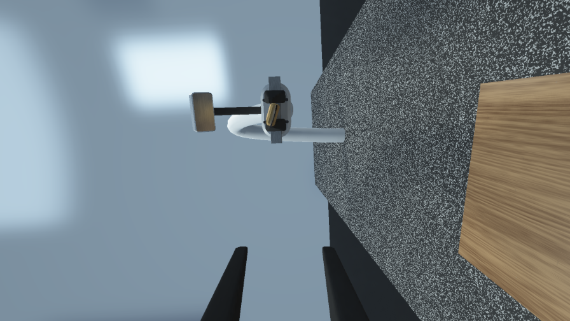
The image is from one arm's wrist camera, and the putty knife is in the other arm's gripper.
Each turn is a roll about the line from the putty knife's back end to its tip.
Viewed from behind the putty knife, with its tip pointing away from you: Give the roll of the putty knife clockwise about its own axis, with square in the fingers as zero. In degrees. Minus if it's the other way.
-18
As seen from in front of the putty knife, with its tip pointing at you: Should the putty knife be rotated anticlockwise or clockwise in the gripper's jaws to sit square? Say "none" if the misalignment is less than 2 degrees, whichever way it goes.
Anticlockwise
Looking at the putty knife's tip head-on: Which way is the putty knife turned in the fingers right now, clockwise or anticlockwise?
Clockwise
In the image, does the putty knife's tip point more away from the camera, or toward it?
Toward
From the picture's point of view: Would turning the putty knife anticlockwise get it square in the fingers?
Yes
